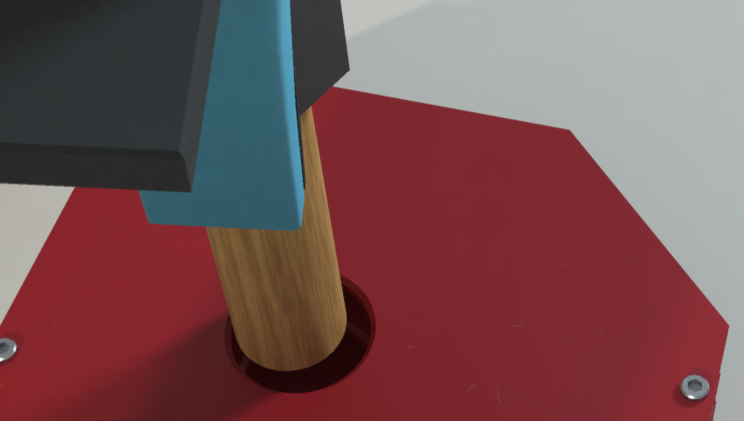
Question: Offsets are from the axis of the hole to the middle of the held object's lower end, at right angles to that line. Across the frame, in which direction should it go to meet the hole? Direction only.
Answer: right
